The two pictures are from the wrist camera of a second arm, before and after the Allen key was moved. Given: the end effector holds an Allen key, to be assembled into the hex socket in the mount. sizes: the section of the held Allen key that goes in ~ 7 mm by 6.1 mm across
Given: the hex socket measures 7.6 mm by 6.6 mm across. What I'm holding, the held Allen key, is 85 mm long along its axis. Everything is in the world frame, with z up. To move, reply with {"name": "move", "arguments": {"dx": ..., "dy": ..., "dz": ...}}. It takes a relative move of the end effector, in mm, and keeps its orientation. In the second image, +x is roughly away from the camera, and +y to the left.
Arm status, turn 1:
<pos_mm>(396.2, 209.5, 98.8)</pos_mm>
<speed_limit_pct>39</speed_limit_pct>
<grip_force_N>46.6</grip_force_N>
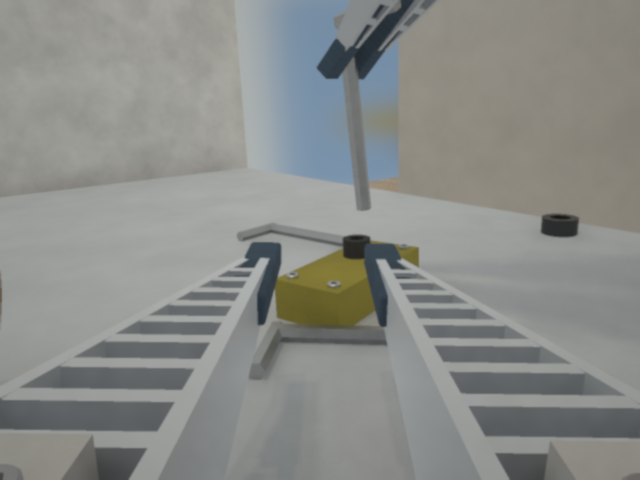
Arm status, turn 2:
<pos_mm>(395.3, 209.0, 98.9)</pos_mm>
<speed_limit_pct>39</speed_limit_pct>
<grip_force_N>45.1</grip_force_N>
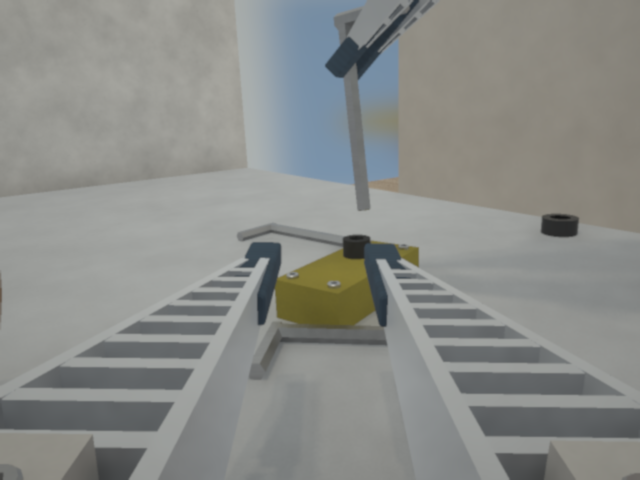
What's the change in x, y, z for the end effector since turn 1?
(-0.9, -0.5, 0.1)
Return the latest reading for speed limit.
39%
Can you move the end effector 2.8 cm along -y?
{"name": "move", "arguments": {"dx": 0.0, "dy": -28.0, "dz": 0.0}}
